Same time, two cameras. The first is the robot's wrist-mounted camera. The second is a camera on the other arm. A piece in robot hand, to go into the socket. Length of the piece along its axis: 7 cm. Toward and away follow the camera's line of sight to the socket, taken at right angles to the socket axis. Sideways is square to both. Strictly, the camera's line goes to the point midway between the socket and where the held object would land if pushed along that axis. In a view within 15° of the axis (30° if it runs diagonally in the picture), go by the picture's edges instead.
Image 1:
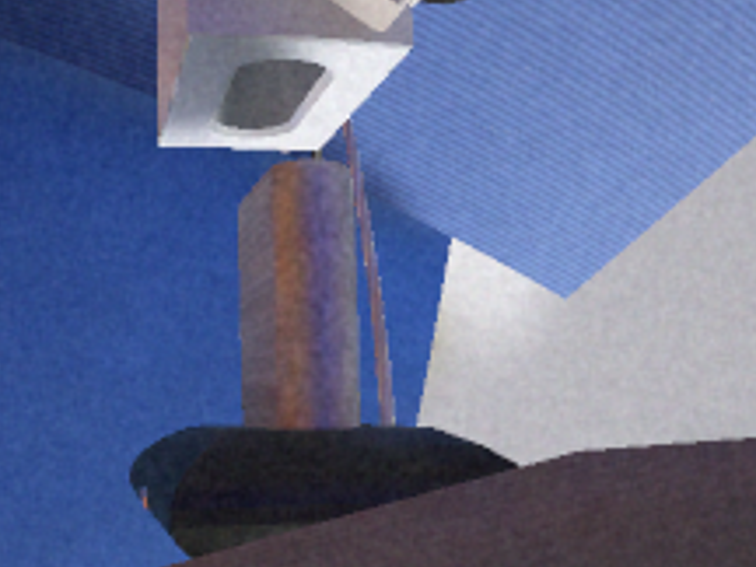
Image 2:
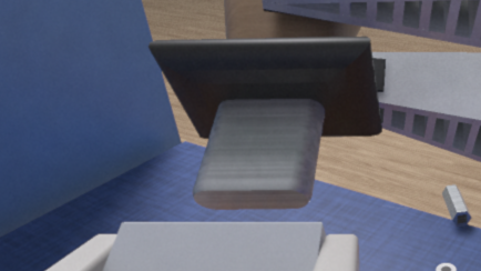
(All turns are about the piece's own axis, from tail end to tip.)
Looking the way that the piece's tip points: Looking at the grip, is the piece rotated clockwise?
yes
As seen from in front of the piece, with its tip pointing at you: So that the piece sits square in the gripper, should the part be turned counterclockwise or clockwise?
clockwise
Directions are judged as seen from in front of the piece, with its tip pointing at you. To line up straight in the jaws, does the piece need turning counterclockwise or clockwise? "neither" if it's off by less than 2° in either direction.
clockwise
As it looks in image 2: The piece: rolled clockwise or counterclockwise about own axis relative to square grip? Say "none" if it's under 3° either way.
counterclockwise
